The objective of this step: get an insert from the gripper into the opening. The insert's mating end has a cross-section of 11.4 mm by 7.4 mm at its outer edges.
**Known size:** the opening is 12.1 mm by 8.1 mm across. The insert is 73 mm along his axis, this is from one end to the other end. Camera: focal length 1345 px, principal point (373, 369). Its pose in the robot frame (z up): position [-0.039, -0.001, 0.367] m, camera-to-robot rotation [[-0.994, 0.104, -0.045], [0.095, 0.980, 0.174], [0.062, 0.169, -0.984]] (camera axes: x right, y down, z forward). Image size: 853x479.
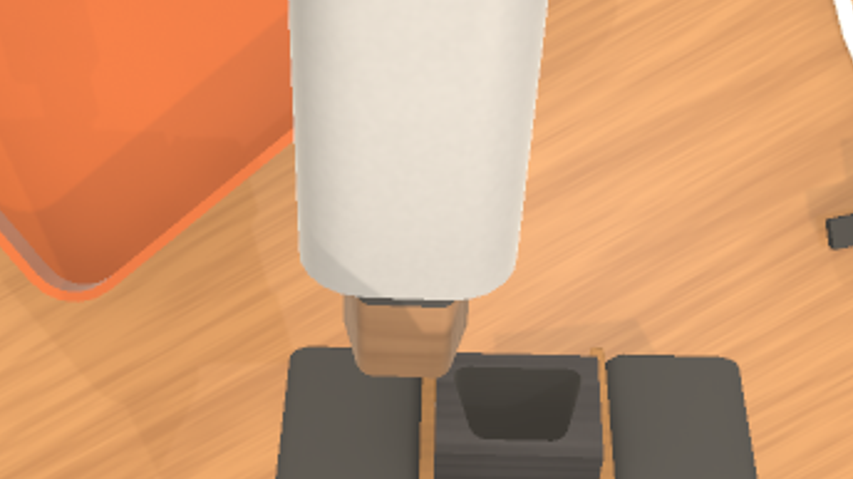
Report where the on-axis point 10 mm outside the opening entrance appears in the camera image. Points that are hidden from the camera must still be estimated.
(525, 340)
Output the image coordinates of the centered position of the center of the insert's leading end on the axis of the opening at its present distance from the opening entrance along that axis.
(522, 367)
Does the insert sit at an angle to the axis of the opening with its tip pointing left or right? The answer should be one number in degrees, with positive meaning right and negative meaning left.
-1
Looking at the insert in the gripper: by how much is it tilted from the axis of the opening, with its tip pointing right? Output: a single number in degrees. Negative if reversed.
-1
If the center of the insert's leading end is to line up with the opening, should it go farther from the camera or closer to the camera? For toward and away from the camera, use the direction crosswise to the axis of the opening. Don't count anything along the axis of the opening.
Closer
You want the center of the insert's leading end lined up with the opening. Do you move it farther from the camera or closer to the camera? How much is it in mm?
1 mm closer
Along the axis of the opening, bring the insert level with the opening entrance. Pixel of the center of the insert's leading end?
(404, 383)
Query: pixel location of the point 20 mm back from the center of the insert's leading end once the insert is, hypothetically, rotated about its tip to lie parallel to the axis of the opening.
(403, 200)
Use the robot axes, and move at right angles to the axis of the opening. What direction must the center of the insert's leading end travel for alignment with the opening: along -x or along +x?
-x
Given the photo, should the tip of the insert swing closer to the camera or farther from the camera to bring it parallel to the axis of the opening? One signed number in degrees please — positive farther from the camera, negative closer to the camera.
7
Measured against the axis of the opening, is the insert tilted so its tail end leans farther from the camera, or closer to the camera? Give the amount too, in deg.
7 deg farther
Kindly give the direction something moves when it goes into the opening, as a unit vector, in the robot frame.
[0.00, 0.70, -0.71]
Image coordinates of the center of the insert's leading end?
(404, 348)
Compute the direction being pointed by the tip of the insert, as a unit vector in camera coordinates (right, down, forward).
[-0.01, 0.67, 0.74]
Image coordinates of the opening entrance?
(518, 403)
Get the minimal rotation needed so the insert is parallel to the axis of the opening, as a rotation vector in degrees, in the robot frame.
[-7, 2, 2]
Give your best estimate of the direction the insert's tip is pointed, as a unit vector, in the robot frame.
[0.05, 0.78, -0.62]
